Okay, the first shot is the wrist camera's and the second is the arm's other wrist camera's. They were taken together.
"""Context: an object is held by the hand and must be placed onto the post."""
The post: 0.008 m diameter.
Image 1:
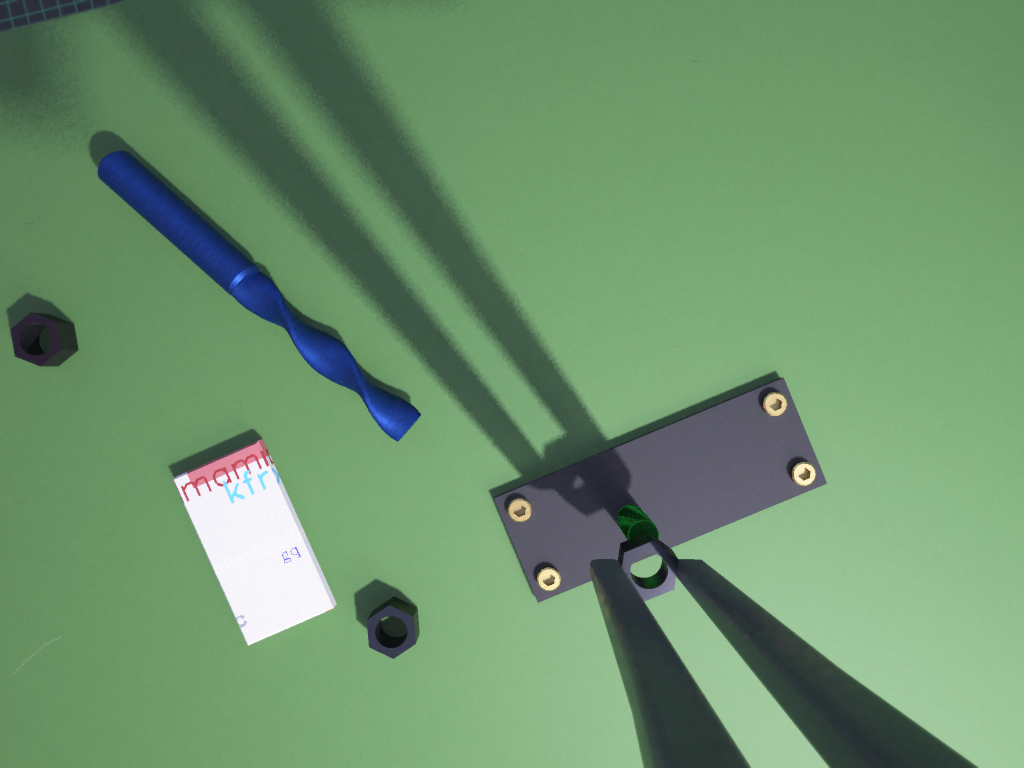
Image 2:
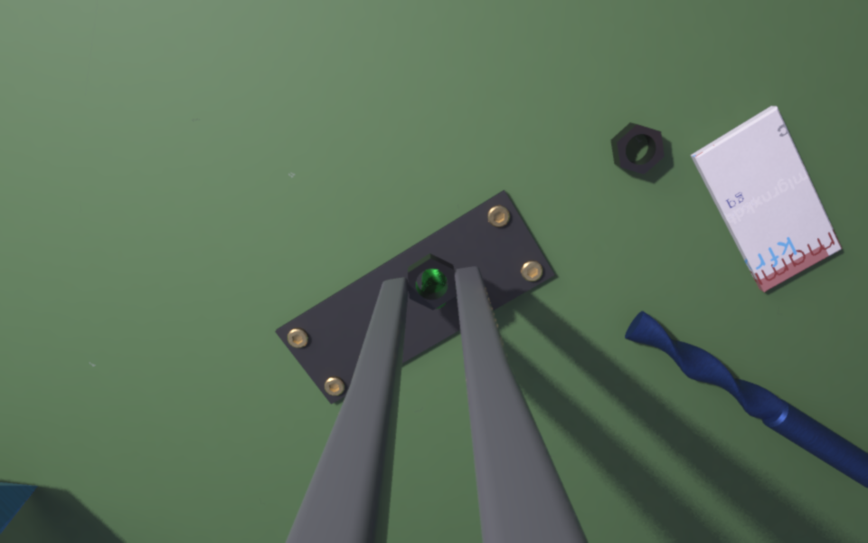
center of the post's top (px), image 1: [643, 535]
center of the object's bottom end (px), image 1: [643, 560]
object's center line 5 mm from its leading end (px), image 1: [647, 568]
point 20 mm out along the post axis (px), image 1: [662, 561]
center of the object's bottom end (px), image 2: [431, 278]
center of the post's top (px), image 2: [434, 297]
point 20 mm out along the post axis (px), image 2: [435, 323]
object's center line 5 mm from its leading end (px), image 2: [431, 282]
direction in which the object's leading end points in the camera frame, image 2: [-0.02, -0.25, 0.97]
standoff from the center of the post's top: 1 mm
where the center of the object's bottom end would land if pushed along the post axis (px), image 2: [431, 277]
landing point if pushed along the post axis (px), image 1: [643, 559]
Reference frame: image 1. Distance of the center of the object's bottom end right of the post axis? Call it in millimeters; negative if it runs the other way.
0
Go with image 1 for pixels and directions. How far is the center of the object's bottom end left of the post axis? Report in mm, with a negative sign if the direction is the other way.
0
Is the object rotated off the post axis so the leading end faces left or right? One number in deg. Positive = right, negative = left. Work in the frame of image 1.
1
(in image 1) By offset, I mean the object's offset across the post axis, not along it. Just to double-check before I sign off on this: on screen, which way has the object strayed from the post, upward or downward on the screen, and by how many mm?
Downward, 6 mm
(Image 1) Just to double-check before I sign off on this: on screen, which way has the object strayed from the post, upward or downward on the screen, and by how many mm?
Downward, 6 mm
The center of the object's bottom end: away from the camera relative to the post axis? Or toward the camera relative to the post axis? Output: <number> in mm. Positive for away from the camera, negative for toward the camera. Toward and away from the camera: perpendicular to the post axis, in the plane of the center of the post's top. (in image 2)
-6
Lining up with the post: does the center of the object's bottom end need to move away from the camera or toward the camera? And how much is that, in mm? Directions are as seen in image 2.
away, 6 mm
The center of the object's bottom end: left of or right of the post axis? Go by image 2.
left
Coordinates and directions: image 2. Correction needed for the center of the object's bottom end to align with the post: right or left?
right
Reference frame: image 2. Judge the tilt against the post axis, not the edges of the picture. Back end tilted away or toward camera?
toward
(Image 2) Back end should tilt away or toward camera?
away
